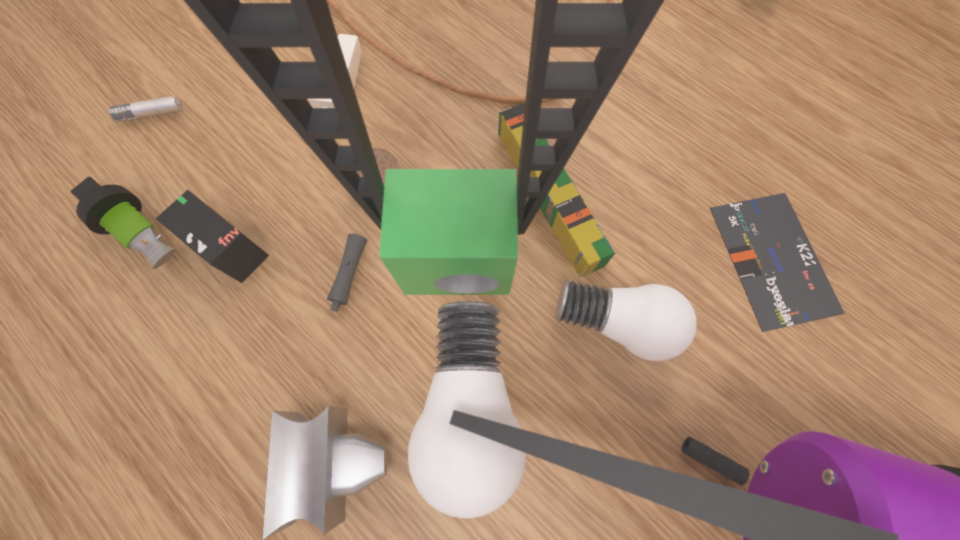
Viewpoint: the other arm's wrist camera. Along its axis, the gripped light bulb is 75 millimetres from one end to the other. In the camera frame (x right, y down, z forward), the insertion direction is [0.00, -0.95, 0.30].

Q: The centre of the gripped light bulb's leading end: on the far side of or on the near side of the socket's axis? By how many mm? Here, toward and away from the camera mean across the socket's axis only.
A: 2 mm to the far side
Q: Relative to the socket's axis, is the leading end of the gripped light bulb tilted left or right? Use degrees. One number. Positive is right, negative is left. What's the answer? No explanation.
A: 0
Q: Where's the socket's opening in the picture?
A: (466, 284)
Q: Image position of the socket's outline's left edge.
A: (434, 284)
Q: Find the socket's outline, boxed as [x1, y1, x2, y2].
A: [434, 274, 499, 293]
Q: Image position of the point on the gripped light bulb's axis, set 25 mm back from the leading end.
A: (468, 371)
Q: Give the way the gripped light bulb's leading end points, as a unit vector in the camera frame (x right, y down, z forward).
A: [0.00, -0.95, 0.32]
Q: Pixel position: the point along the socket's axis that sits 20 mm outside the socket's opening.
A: (466, 333)
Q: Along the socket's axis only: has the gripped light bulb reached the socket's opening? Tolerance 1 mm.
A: no
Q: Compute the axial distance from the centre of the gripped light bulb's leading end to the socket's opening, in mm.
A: 10
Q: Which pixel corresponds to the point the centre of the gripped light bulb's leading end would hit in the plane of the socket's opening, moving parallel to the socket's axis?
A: (469, 285)
